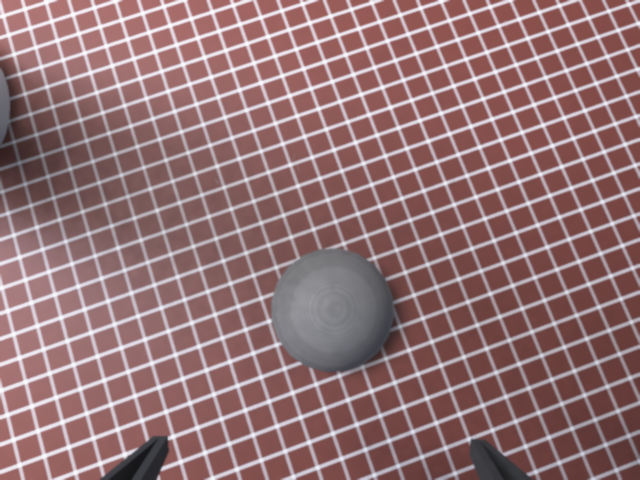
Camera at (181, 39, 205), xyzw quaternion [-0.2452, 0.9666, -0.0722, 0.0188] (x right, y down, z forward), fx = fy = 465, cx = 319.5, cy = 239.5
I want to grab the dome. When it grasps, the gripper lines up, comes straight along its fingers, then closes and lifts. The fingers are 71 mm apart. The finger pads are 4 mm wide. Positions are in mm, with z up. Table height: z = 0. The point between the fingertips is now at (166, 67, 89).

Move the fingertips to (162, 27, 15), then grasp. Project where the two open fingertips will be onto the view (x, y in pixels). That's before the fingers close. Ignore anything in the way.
(287, 304) and (463, 305)

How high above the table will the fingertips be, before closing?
15 mm

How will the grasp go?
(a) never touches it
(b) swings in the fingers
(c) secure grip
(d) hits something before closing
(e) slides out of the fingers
d
